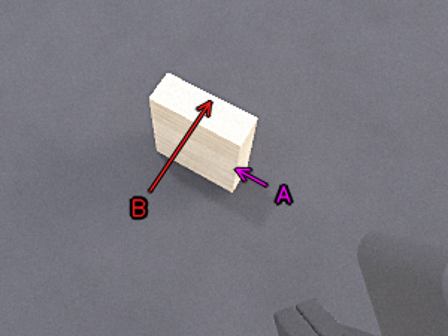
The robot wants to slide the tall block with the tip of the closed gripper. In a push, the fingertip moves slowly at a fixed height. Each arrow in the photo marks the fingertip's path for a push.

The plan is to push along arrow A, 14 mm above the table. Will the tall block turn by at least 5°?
No

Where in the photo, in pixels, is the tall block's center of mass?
(201, 136)

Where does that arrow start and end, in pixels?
From (266, 185) to (236, 169)
